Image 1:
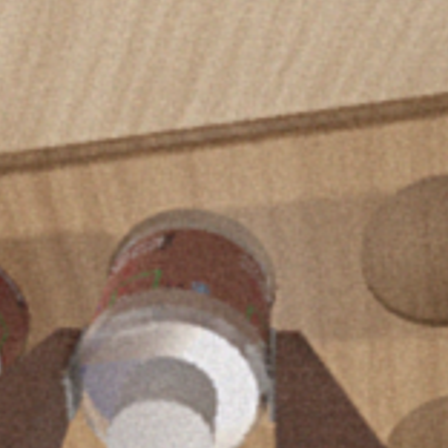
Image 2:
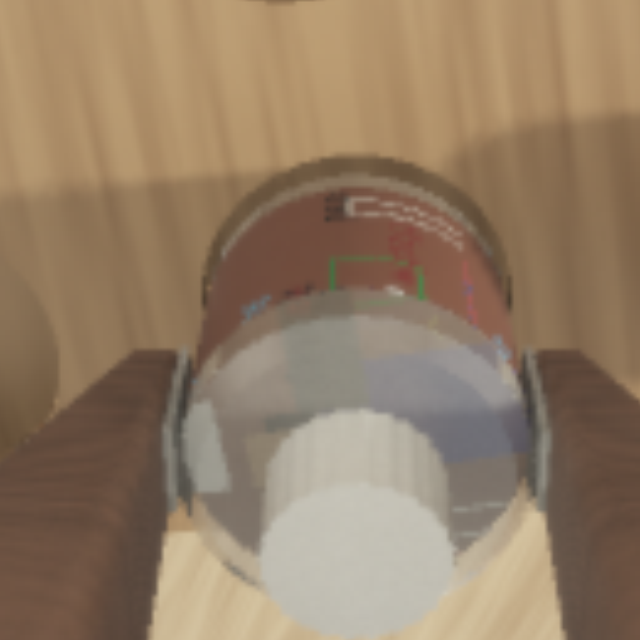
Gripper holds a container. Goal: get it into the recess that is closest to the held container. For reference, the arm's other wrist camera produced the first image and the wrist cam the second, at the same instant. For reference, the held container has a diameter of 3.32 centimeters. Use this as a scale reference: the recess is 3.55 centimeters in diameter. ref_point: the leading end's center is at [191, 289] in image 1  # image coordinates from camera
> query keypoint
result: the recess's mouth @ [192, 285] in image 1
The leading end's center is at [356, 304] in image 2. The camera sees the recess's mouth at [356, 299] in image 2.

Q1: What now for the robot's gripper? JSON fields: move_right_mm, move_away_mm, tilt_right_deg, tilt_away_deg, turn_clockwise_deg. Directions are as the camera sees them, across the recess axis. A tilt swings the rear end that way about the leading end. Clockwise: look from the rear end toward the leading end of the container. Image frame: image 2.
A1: {"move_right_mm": 0.0, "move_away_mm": 0.1, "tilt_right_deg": 0, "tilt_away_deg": 0, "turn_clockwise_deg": 0}
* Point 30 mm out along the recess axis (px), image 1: [175, 366]
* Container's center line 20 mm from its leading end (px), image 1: [181, 341]
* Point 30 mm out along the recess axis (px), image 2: [356, 437]
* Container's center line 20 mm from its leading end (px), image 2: [356, 392]
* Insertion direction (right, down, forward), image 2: [0.00, -0.33, 0.94]
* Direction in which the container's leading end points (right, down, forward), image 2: [0.00, -0.33, 0.94]
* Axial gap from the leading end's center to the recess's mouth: 1.5 mm
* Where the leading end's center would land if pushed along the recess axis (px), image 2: [356, 299]
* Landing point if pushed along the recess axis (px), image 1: [192, 285]
